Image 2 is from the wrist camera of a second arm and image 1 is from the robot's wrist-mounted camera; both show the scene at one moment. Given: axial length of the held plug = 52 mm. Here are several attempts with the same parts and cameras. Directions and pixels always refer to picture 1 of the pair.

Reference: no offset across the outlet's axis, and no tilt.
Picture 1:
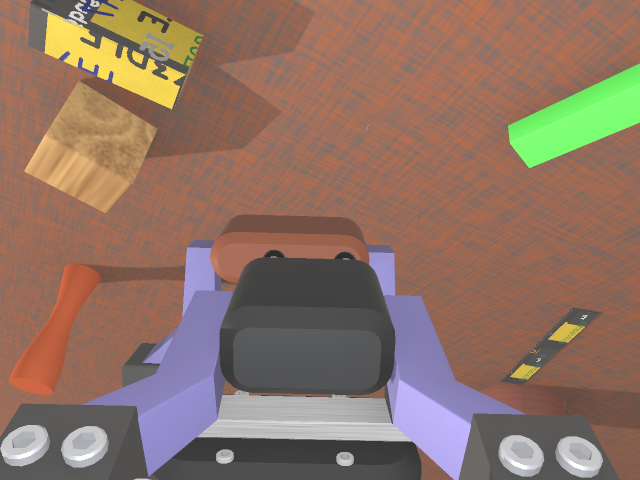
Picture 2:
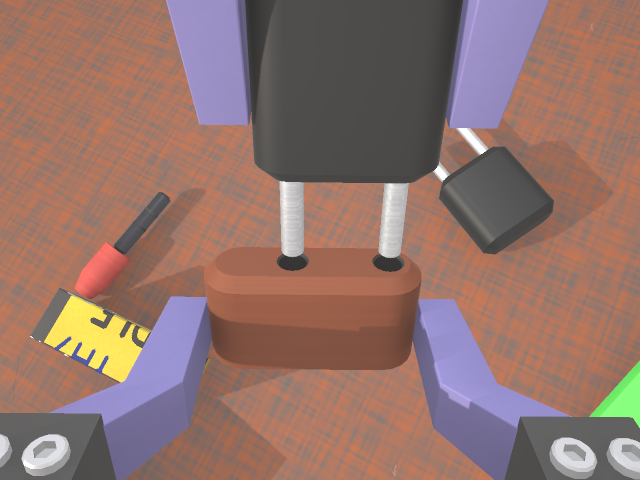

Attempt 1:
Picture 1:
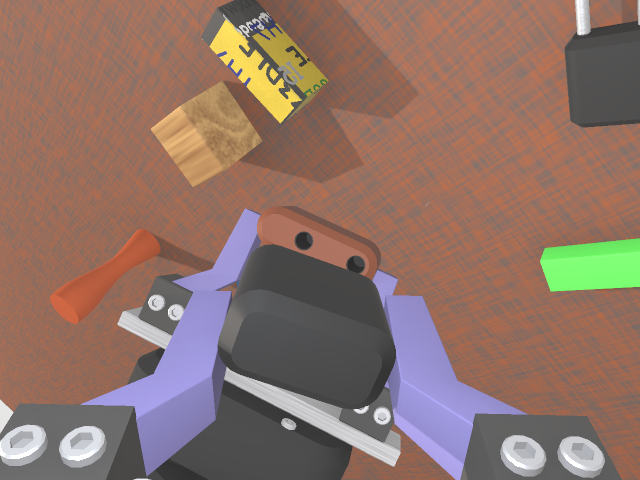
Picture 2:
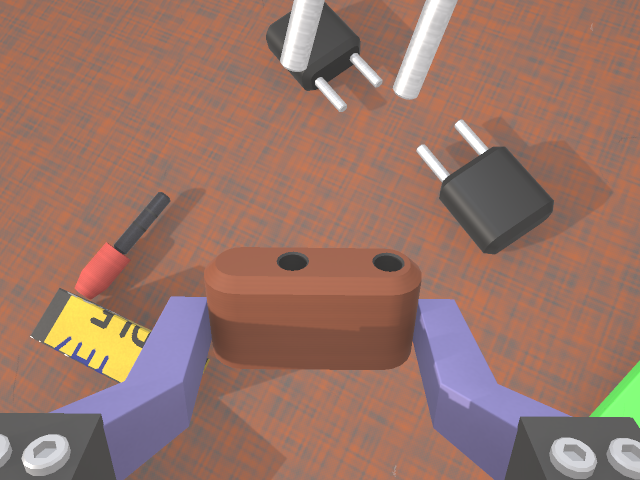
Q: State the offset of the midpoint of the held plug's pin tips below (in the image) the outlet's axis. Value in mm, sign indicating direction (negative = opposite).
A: 0
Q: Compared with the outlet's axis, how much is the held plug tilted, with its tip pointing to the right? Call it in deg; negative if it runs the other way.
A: -10

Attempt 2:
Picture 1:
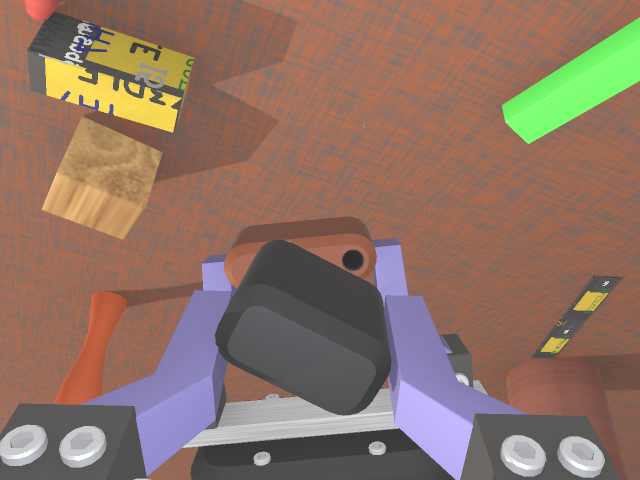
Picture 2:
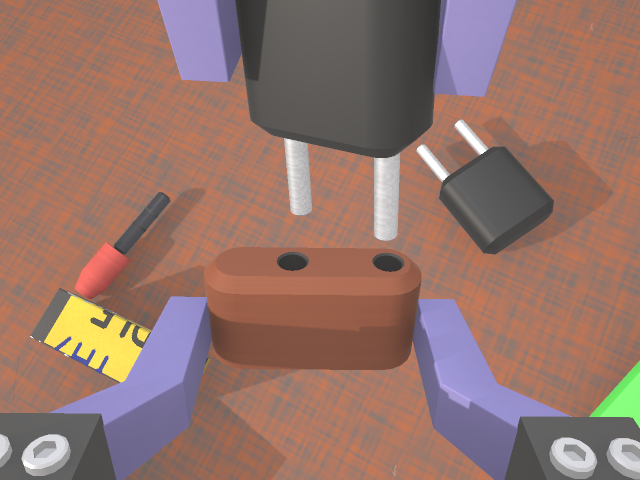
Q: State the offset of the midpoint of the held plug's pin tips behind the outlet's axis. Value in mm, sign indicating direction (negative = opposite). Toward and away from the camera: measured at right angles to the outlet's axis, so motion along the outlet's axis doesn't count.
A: -2
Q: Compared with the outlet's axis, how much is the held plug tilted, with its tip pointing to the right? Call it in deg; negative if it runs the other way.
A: 4
